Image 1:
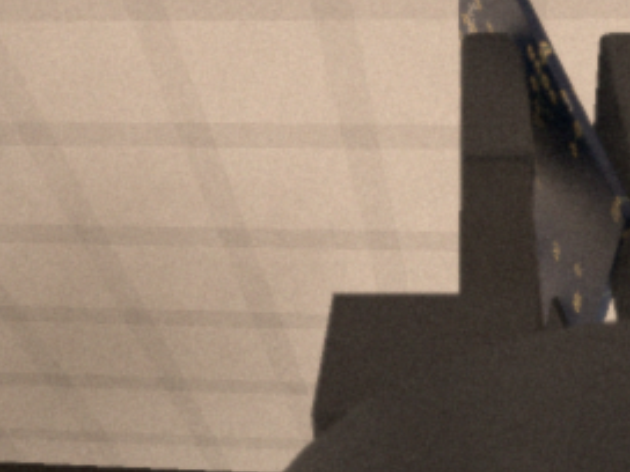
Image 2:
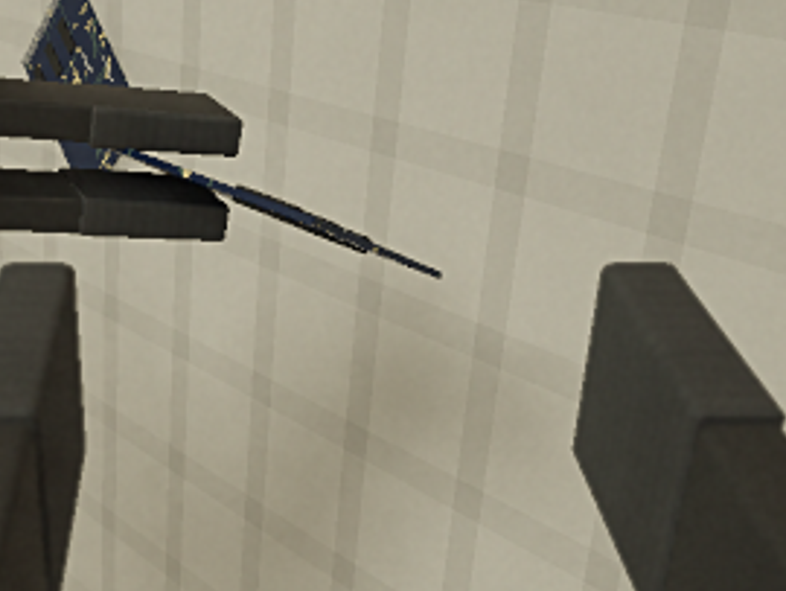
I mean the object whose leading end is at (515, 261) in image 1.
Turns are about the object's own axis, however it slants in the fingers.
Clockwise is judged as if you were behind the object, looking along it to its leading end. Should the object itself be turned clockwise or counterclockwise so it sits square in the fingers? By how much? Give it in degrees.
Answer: clockwise, 20°
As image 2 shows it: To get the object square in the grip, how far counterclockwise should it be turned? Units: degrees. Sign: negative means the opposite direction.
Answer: 20
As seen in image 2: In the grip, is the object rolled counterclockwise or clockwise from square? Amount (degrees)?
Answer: clockwise, 20°
